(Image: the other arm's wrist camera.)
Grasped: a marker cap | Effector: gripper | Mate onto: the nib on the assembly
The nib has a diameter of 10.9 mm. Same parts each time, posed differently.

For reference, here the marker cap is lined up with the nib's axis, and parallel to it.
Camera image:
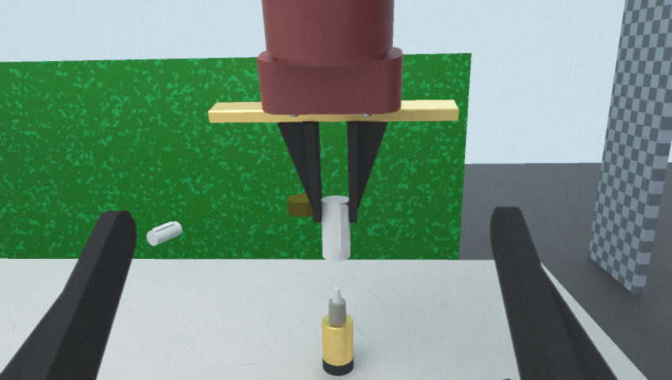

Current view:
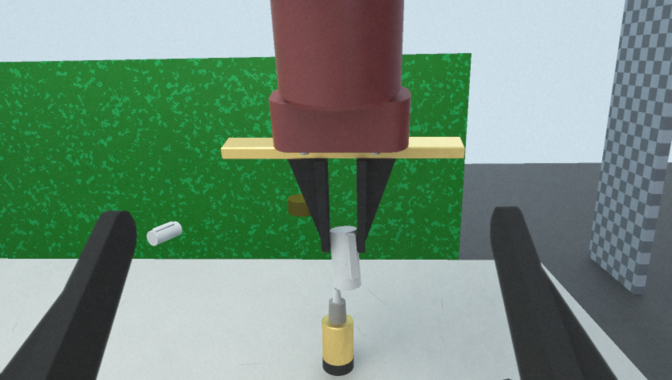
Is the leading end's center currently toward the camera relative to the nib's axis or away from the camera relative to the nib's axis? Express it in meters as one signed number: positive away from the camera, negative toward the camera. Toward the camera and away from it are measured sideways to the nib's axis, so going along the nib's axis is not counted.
-0.001

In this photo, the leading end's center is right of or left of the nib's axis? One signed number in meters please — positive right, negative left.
0.006

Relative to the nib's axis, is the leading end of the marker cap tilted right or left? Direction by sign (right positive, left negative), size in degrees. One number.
4
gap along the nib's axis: 0.002 m

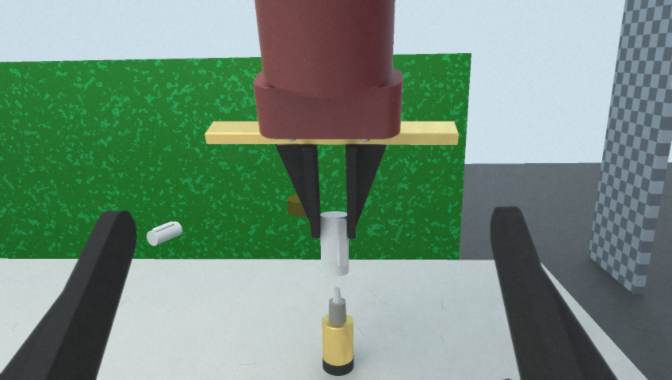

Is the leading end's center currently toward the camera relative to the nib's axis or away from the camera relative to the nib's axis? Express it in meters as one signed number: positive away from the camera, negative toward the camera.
-0.003

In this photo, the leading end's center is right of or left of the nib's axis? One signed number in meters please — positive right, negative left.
-0.001

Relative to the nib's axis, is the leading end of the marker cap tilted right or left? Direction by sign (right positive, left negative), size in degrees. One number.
0
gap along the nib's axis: 0.012 m

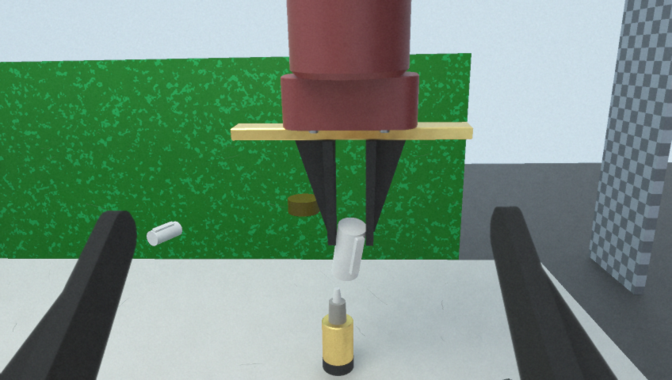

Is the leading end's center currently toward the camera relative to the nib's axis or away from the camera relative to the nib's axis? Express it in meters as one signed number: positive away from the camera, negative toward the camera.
0.002

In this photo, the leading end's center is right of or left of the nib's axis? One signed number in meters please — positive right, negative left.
0.005

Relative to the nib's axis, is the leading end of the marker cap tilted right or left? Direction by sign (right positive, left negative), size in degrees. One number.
-7
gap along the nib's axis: 0.010 m

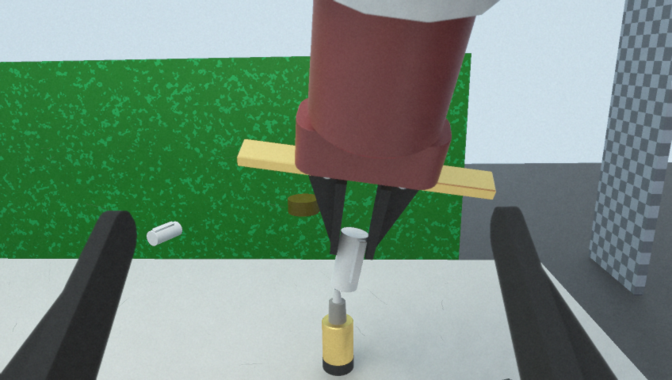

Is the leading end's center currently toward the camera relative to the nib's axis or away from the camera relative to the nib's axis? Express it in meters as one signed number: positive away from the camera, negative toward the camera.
0.000

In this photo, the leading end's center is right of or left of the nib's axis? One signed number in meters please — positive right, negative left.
0.004

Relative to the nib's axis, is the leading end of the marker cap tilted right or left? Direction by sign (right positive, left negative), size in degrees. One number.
-11
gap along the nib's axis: 0.002 m

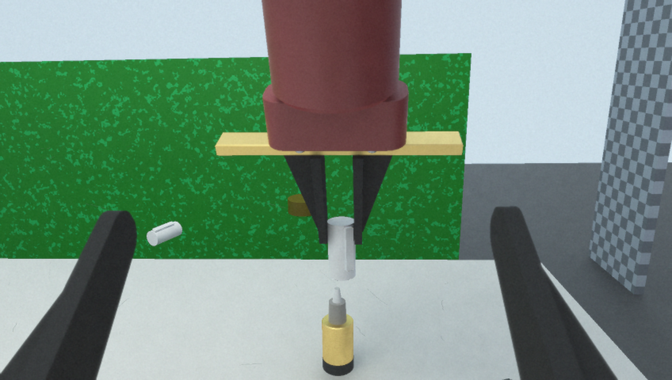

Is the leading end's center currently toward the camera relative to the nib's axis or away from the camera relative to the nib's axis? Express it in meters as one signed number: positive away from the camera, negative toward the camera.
0.004

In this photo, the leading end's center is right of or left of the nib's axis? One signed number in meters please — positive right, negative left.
0.003

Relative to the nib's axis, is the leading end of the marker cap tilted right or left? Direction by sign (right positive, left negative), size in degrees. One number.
1
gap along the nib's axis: 0.006 m

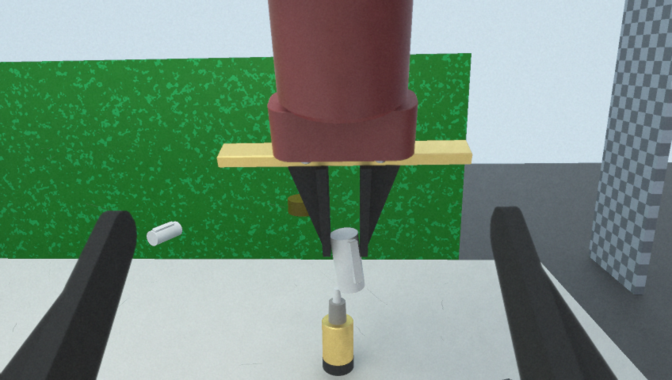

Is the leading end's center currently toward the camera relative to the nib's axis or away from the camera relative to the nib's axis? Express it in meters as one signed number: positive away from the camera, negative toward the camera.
-0.003

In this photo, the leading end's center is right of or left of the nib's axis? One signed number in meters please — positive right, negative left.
0.008

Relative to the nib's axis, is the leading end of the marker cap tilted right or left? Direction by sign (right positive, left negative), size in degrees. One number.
7
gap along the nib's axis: 0.003 m

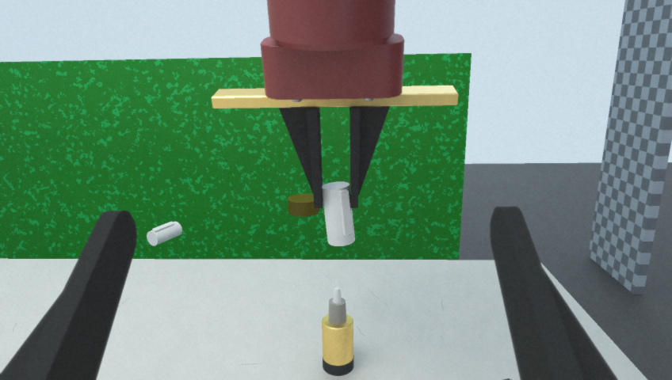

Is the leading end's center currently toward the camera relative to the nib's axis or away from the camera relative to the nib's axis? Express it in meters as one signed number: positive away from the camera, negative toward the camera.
0.006

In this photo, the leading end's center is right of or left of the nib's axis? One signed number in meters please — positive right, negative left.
0.003

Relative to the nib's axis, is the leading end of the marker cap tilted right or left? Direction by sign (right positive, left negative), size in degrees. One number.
5
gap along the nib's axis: 0.027 m
